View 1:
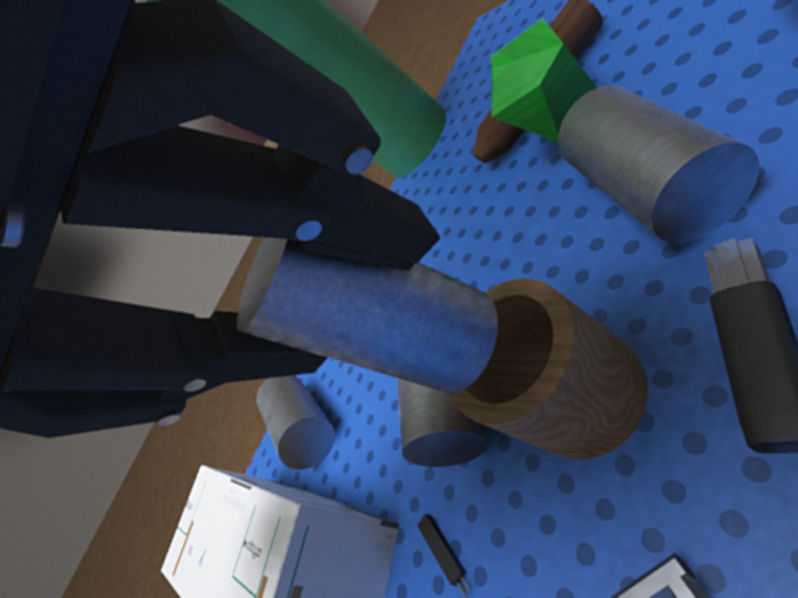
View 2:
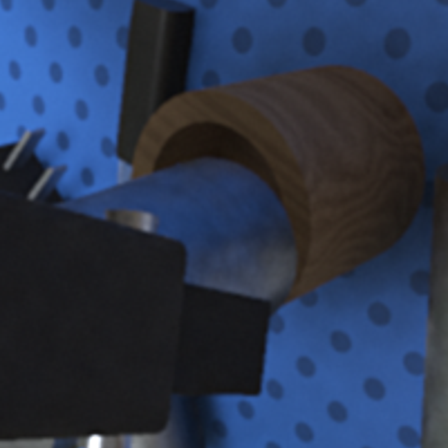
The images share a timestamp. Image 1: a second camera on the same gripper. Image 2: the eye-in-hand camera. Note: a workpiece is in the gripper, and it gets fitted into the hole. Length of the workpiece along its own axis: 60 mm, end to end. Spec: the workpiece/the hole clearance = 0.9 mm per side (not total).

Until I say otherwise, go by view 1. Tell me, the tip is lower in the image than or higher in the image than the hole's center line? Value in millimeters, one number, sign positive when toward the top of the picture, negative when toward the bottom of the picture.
-4
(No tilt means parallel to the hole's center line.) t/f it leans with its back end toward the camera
false
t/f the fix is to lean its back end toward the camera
true
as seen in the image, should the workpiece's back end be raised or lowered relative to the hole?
it should be raised.
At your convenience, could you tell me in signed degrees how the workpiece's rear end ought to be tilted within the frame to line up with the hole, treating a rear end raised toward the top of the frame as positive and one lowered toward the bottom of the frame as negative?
+6°
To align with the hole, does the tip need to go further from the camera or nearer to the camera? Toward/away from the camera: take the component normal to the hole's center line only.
Nearer
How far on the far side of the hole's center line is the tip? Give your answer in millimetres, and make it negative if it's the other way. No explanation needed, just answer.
8
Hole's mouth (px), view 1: (501, 347)
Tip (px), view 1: (458, 339)
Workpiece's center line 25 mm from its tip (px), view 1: (387, 312)
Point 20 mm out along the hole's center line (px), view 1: (455, 320)
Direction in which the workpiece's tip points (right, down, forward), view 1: [0.82, 0.33, 0.46]
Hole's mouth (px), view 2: (213, 210)
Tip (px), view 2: (216, 247)
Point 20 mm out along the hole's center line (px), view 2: (139, 237)
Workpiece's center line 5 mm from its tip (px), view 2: (201, 254)
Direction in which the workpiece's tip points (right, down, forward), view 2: [0.57, -0.35, 0.75]
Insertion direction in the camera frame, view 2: [0.67, -0.33, 0.66]
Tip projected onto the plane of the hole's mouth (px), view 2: (247, 235)
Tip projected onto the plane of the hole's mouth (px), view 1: (478, 350)
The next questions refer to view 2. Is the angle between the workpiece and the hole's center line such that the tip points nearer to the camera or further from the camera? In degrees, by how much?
7° further
